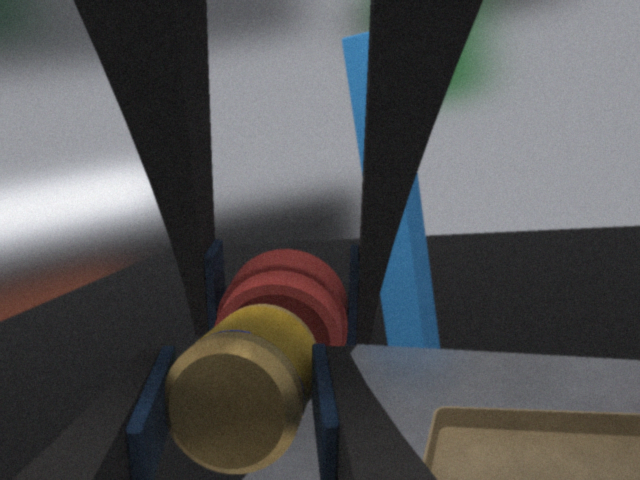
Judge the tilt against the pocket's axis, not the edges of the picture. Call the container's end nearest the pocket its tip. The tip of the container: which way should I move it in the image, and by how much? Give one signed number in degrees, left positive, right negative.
6.9°

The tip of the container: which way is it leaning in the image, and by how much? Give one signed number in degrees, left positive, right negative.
-6.9°

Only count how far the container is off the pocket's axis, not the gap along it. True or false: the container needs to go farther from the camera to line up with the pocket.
True

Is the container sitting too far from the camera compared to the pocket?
No

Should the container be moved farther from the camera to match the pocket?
Yes

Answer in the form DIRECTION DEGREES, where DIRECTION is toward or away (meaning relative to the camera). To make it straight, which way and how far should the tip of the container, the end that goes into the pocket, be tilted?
toward 8.6
